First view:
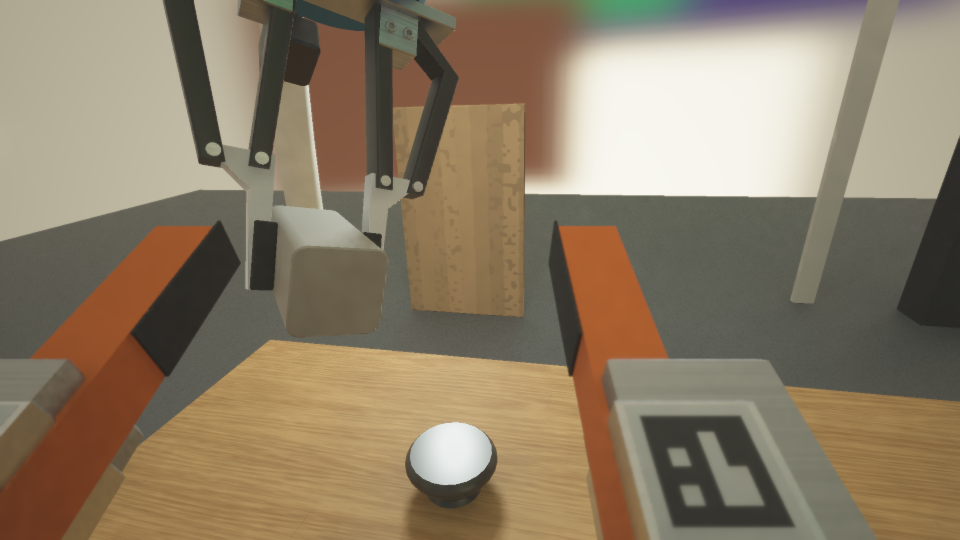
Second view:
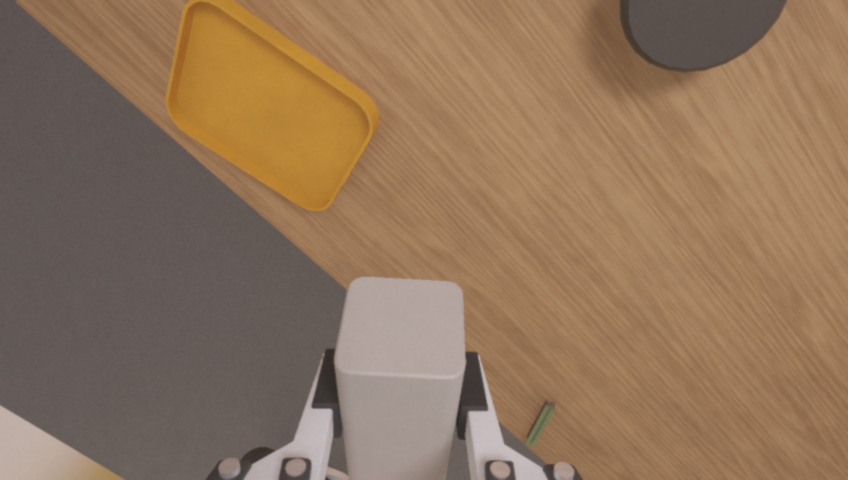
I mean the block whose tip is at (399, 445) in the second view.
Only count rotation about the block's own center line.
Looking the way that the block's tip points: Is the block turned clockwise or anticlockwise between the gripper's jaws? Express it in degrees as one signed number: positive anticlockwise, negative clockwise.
-2

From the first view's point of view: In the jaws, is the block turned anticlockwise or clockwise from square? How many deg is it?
Anticlockwise, 2 degrees

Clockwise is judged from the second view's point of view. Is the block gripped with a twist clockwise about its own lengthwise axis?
Yes

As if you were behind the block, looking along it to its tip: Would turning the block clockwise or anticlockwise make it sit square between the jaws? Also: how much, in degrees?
Anticlockwise, 2 degrees
